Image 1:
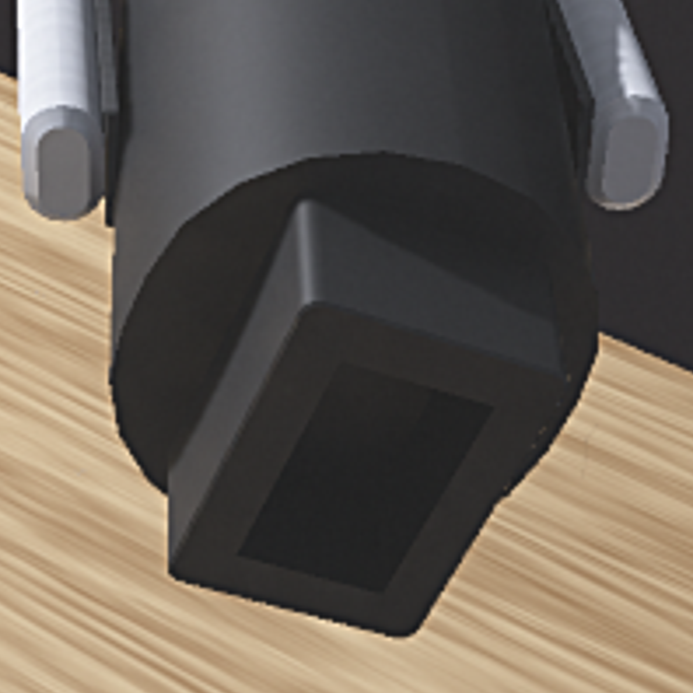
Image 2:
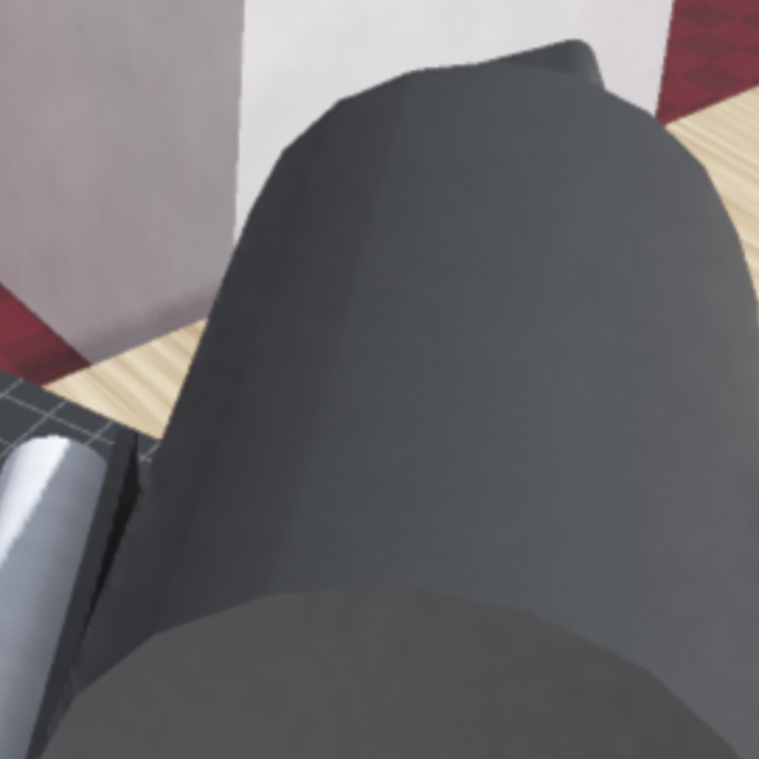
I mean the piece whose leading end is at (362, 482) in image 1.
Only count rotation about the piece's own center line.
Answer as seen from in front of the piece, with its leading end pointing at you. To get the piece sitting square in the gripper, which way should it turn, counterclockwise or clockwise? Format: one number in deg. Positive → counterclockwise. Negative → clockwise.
20
